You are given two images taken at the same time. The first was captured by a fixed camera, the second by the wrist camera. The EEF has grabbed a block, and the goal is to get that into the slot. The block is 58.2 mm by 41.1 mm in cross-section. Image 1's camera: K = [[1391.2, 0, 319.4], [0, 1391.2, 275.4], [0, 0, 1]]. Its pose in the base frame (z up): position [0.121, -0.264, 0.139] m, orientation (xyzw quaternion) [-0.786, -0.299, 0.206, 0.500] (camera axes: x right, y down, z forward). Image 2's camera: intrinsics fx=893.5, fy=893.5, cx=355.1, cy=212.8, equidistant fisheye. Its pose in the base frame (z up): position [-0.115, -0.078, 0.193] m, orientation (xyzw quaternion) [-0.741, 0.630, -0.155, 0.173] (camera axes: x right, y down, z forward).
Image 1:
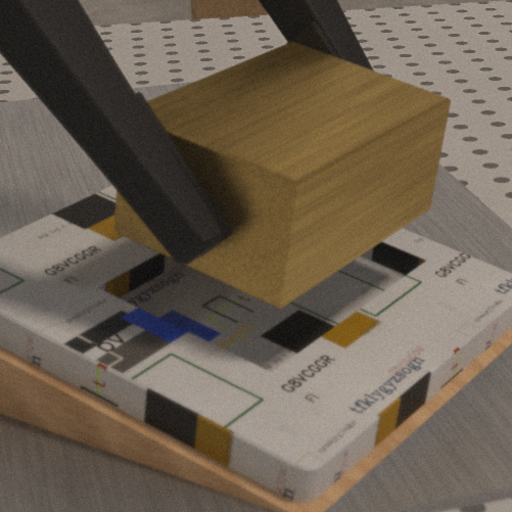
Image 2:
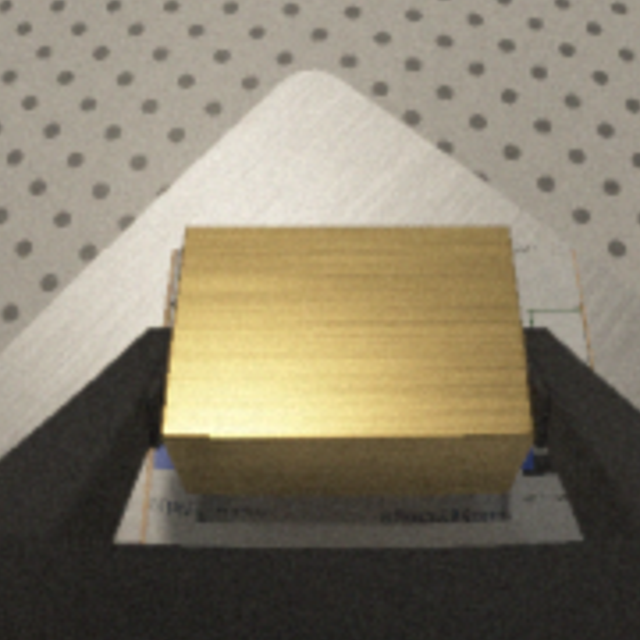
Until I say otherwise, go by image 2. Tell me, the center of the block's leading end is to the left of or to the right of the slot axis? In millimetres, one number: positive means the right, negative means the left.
-1

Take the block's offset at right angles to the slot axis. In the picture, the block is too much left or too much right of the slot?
Too much left

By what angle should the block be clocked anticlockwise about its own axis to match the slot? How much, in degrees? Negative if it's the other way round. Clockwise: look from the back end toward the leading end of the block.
0

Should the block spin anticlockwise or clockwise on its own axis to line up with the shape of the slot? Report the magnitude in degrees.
0°
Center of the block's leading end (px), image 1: (279, 222)
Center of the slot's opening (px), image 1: (269, 273)
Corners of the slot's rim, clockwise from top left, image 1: (96, 287), (268, 193), (426, 260), (271, 372)
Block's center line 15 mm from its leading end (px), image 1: (287, 158)
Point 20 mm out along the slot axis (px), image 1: (279, 190)
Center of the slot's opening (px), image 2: (353, 421)
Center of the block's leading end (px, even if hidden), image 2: (347, 395)
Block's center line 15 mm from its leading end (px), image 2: (347, 358)
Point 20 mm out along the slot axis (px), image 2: (354, 377)
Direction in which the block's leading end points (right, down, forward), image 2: [-0.01, 0.61, 0.79]
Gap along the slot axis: 12 mm
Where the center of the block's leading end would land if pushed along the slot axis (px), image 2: (347, 421)
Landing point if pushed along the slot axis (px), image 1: (272, 271)
